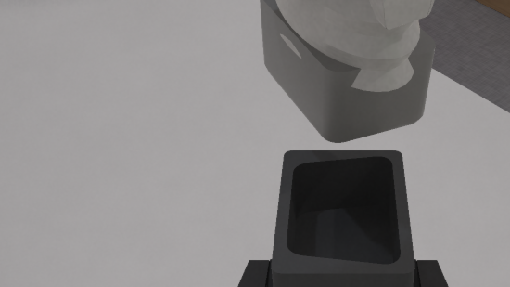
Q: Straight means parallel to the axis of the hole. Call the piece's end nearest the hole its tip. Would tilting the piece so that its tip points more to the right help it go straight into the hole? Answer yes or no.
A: yes

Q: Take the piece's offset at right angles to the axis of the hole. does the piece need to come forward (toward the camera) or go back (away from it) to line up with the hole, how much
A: forward, 16.0 mm

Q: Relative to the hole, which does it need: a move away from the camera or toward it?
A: toward

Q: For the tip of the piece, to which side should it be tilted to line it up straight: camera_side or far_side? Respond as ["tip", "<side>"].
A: ["tip", "camera_side"]

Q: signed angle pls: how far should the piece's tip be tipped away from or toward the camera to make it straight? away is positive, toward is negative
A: -11°

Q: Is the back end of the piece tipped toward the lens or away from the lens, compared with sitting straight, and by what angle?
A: Toward the lens, 11°

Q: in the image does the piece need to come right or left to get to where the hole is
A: right

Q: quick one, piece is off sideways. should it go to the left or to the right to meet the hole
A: to the right

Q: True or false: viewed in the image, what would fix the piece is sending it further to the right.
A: True

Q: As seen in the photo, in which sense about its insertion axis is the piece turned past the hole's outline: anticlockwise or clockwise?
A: anticlockwise

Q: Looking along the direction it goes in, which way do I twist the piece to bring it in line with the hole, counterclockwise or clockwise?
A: Twist it 32° clockwise.

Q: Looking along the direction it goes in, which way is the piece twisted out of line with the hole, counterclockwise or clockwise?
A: It's twisted 32° counterclockwise out of line.
